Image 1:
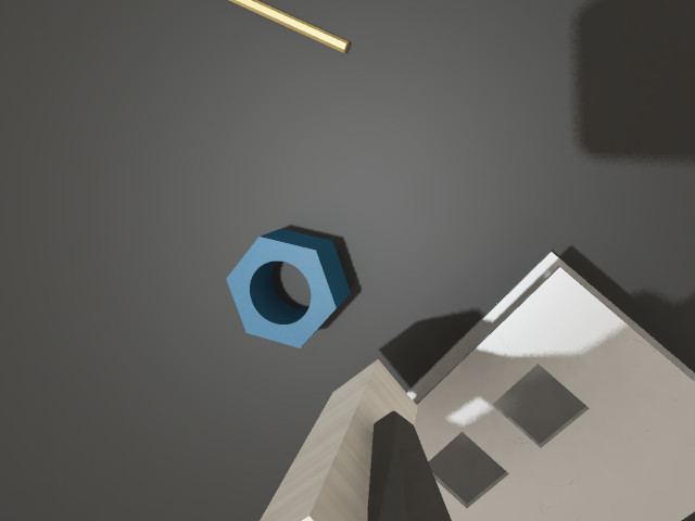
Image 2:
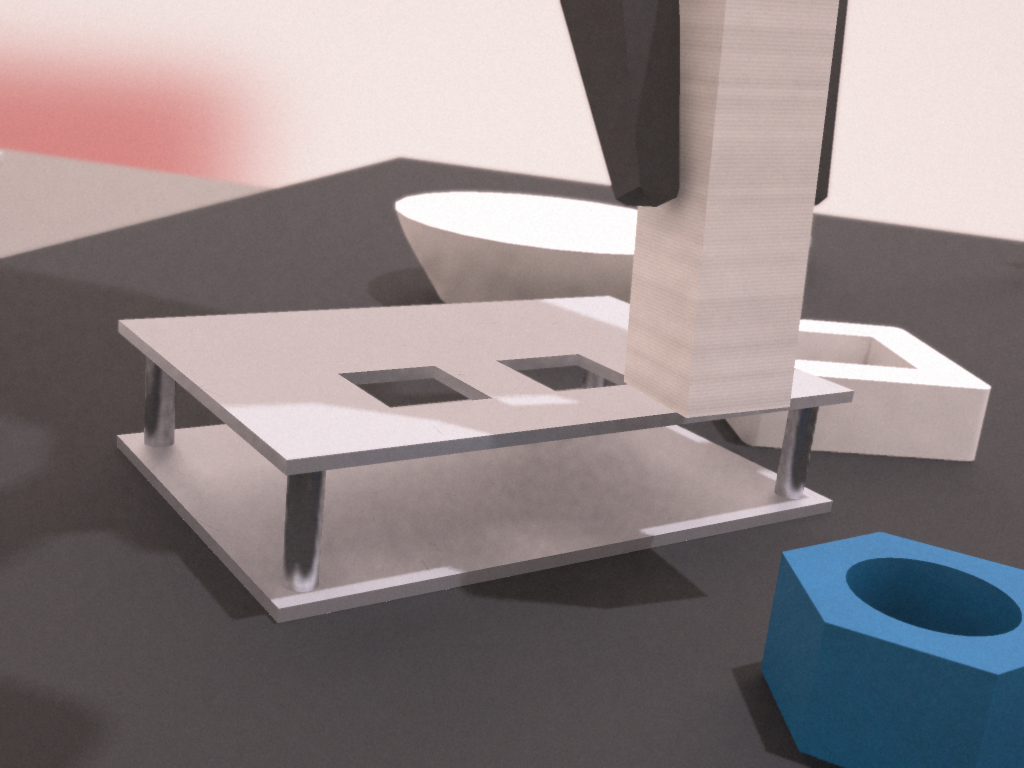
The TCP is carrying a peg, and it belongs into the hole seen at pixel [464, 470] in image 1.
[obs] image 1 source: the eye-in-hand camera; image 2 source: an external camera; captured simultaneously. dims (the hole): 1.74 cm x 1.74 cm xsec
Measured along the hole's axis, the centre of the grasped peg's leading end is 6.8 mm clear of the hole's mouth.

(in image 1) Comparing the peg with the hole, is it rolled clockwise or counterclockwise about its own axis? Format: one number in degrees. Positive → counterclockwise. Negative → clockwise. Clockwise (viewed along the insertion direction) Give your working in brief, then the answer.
Across its leading end, its midline runs from [355, 376] to [394, 422]
Matched to the hole, that would run from [351, 379] to [397, 419]
So it's rolled about 9° clockwise
Final answer: -9

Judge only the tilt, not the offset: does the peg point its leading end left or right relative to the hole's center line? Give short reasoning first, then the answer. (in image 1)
Leading end at [374, 399]
30 mm back along its center line: [351, 460]
If it were straight, that would be at [345, 461]
The difference has a component of 6.2 px right
At about 4.5 px/mm, that's 6.2 / 4.5 = 1.4 mm
Its tail end leans asin(1.4 / 30) = 3° that way, so its leading end points left
Final answer: left

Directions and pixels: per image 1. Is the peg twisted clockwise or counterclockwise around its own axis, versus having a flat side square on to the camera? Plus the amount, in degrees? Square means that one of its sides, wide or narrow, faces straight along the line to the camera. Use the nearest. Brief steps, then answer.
Across its leading end, its midline runs from [355, 376] to [394, 422]
Square to the camera, that would run from [346, 387] to [403, 411]
So it's rolled about 30° clockwise
Final answer: 30° clockwise

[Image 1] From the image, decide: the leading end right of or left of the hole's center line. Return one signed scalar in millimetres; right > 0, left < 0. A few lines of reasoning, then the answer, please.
Leading end at [374, 399], hole at [464, 470]
Gap along the axis ≈ 6.8 mm
Pushed straight in, it lands at [379, 388]
Its miss has a component of 102.6 px left
Scale that way ≈ 3.55 px/mm
Offset = 102.6 / 3.55 = 28.9 mm
Final answer: -28.9

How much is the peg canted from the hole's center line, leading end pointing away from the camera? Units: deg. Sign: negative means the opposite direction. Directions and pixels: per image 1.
2

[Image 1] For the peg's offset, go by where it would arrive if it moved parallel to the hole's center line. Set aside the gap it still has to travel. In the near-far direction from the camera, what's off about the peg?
It's too near the camera.
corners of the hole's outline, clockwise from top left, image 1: [421, 467], [462, 431], [509, 473], [466, 508]
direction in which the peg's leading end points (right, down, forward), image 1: [0.22, -0.19, 0.96]
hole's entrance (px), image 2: [568, 371]
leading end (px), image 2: [704, 394]
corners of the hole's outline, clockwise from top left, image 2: [496, 360], [578, 354], [641, 383], [556, 391]
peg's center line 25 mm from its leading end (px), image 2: [722, 219]
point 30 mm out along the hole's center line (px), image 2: [590, 191]
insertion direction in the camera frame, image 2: [-0.10, 0.95, 0.29]
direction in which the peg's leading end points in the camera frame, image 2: [-0.05, 0.95, 0.29]
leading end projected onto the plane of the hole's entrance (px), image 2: [697, 439]
